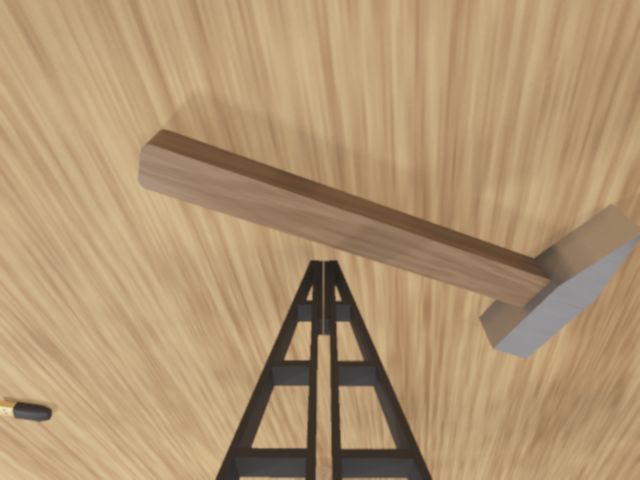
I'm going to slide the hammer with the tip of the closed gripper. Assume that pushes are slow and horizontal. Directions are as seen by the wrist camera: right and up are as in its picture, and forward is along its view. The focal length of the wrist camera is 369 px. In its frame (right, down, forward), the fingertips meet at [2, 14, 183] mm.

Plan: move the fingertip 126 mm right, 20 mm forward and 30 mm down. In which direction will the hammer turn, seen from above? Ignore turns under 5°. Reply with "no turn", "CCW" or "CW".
CCW
